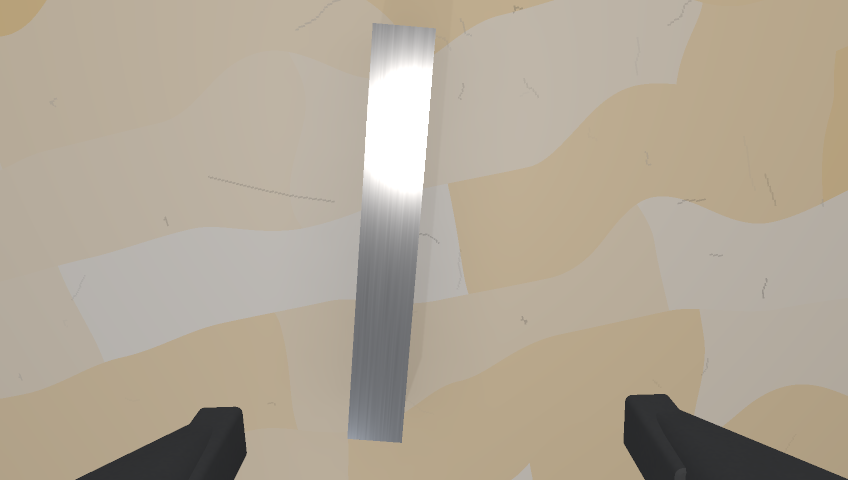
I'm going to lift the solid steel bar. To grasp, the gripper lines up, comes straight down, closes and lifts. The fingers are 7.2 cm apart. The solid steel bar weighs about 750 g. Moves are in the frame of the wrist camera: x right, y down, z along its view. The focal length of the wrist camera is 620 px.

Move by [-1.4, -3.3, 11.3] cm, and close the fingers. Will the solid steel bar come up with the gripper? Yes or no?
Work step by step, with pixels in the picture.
Open fingertips: [294, 248] and [488, 242]
Their height above the table: 2.4 cm
Way in: clear.
The fingers overlap it by 0.5 cm from their tips.
Width at the pads: 2.2 cm
Once gripped, the pads press on it about 5° from head-on.
Weight: about 750 g
Center of mass: [390, 240], 0.0 cm horizontally from the middle of where it's gripped
The pads can hold that.
Answer: Yes
